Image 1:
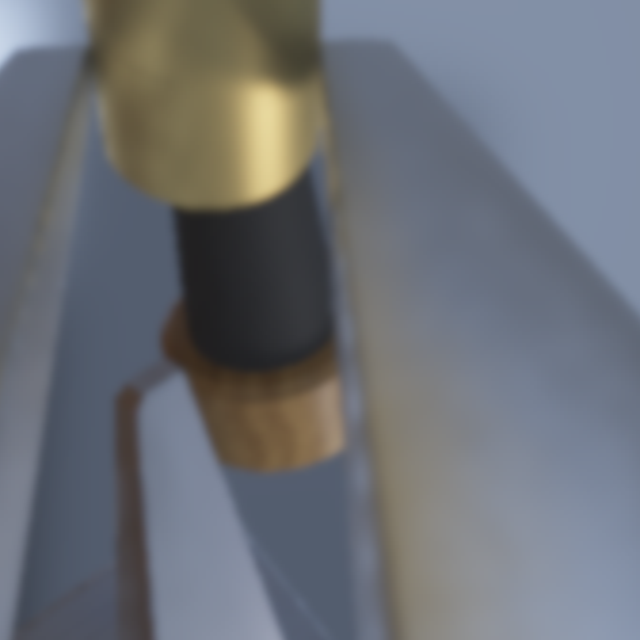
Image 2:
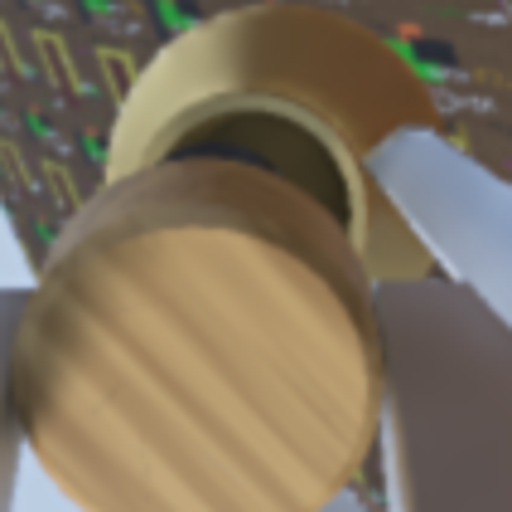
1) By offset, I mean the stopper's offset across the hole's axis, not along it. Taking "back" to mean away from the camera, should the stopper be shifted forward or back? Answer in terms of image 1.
forward
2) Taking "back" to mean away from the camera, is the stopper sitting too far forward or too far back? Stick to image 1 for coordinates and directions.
too far back
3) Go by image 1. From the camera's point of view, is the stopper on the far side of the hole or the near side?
The far side
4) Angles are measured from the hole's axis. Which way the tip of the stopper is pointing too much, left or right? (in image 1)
It points too much to the left.
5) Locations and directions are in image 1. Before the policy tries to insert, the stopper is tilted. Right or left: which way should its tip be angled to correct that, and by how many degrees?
Right, 6 degrees
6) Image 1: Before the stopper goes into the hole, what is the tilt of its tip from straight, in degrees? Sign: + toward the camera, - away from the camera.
-12°
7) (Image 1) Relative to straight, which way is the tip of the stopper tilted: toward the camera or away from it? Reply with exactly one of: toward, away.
away
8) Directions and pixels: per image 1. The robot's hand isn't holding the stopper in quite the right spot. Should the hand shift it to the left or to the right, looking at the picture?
It should shift it to the left.
